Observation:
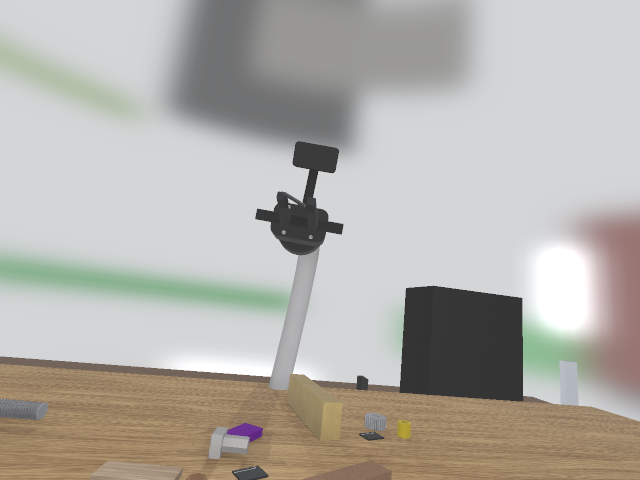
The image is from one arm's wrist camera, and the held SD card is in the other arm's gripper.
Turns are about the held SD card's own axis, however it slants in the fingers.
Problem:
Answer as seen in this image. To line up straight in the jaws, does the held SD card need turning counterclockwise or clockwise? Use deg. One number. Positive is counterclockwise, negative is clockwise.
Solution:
21
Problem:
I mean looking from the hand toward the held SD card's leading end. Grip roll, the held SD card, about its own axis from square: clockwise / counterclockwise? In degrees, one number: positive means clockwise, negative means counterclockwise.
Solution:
-21
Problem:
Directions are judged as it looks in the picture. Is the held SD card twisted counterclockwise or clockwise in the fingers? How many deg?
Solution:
clockwise, 21 degrees
